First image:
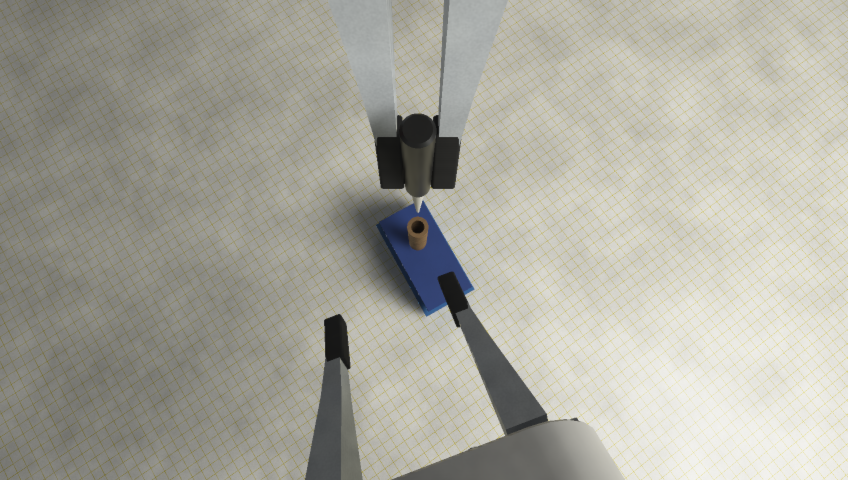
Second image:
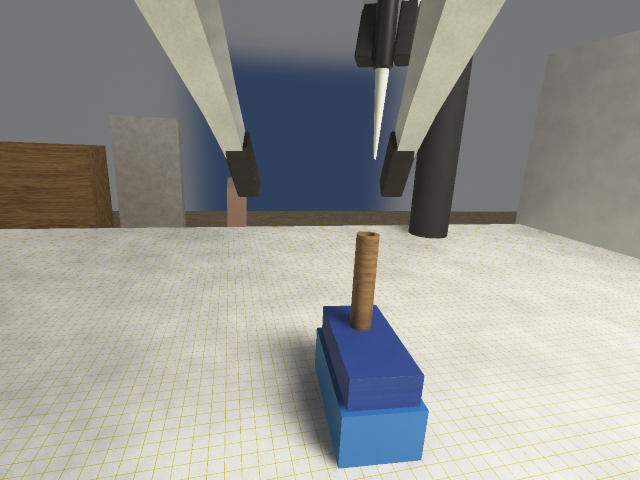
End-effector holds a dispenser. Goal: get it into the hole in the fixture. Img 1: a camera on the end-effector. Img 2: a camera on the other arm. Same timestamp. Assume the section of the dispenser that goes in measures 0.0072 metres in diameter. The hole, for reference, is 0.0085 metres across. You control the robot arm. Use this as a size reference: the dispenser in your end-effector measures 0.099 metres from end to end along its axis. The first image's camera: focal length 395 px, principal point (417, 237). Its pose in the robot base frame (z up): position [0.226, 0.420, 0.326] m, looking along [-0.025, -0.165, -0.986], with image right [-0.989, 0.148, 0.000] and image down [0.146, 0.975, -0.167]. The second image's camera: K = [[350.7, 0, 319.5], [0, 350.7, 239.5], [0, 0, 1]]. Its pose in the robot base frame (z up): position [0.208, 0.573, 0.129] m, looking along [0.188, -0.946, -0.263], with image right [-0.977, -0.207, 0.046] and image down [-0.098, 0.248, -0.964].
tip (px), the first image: (417, 211)
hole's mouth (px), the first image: (417, 227)
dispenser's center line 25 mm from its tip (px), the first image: (417, 198)
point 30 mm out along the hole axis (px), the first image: (417, 216)
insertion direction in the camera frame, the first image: [0.00, 0.17, 0.99]
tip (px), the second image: (374, 159)
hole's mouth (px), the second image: (368, 234)
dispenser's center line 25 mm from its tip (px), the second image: (378, 111)
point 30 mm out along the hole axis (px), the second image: (372, 182)
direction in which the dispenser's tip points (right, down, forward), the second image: [-0.05, 0.96, 0.26]
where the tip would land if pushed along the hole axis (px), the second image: (368, 234)
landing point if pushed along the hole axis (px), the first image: (417, 227)
